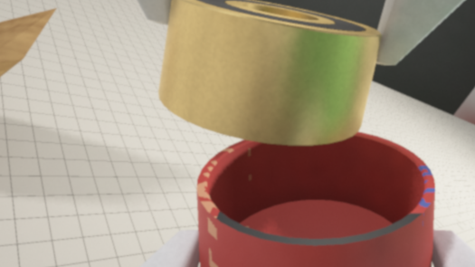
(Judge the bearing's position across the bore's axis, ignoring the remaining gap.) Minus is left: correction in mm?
11.0 mm
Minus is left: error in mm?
-11.0 mm
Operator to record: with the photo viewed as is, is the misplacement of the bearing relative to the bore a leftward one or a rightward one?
Leftward
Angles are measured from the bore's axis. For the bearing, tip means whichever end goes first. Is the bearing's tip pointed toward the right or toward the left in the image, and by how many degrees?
Toward the left, 11°
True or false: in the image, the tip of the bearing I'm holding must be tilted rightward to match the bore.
True
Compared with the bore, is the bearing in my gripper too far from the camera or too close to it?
It's too far from the camera.
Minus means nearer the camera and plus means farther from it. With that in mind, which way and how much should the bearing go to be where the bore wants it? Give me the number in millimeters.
-6.3 mm
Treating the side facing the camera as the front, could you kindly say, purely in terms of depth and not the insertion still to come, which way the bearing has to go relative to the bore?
Toward the front
